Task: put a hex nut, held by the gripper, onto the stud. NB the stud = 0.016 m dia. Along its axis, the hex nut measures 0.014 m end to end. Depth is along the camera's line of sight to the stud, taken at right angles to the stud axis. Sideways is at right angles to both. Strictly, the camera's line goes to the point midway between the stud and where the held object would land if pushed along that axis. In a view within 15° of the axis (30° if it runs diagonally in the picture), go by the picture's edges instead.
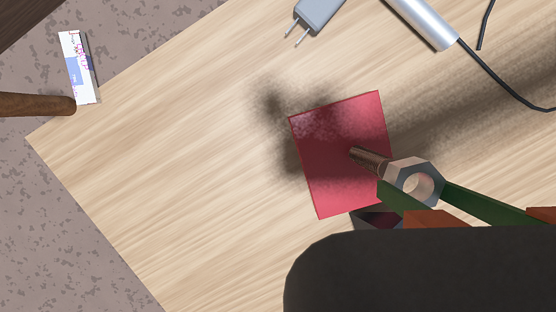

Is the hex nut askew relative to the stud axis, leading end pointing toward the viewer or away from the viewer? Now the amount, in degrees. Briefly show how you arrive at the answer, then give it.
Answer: If it were straight, the hex nut would be seen about 33° from end-on
It's seen about 33° from end-on
Its rear end leans 33 - 33 = 0°
Answer: 0°
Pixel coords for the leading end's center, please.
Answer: (404,180)
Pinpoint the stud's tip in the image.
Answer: (389,170)
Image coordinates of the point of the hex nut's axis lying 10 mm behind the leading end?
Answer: (414,185)
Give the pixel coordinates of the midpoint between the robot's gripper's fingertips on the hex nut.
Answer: (408,187)
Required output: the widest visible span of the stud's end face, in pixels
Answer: 23 px
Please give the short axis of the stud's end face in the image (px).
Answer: 20 px
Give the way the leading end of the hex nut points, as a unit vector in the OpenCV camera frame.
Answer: [-0.01, -0.19, 0.98]
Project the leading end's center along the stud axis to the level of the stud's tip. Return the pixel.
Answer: (389,171)
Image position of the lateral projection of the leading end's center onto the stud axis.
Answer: (404,178)
